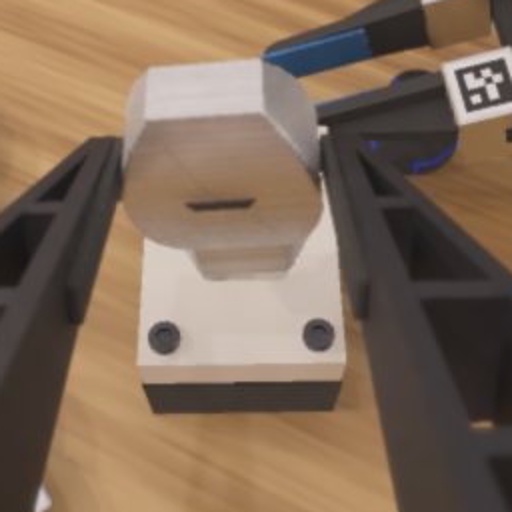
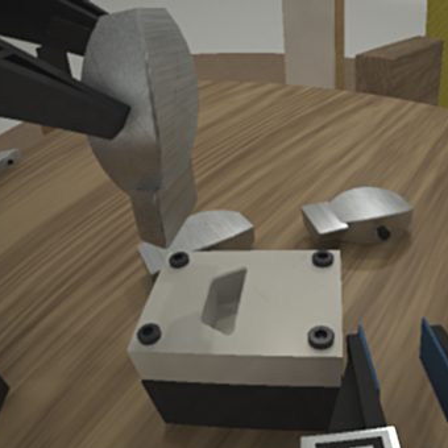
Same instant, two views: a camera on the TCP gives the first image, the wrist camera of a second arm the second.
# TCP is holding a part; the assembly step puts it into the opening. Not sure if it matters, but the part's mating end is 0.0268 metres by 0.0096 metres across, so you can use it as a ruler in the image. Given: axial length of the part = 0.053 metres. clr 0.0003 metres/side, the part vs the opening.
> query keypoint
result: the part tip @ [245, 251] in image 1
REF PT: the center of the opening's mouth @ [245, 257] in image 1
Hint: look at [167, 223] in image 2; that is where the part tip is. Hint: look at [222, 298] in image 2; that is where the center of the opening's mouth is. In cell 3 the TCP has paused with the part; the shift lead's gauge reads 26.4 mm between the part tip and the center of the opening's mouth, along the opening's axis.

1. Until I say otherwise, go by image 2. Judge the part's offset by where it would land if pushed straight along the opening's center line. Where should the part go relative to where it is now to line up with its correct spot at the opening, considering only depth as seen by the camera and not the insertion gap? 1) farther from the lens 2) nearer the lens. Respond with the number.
2
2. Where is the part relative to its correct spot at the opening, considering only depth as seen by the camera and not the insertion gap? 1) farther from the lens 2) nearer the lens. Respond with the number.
1
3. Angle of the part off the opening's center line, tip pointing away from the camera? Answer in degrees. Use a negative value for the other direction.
-5.2
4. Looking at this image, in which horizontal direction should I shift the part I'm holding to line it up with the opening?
To the right.
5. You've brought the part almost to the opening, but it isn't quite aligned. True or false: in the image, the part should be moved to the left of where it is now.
False
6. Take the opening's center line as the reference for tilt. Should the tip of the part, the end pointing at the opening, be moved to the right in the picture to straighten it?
Yes
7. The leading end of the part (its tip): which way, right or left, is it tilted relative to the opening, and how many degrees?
Left, 2.7°
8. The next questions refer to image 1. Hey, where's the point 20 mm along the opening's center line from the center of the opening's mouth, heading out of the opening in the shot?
[244, 217]
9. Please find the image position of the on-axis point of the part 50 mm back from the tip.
[207, 102]
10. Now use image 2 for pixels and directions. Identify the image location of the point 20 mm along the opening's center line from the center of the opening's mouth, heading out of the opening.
[210, 242]
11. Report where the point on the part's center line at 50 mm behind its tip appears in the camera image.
[135, 25]
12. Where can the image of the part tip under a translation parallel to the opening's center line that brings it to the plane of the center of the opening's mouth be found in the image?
[189, 298]
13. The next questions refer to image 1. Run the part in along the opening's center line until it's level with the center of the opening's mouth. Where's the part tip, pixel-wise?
[246, 301]
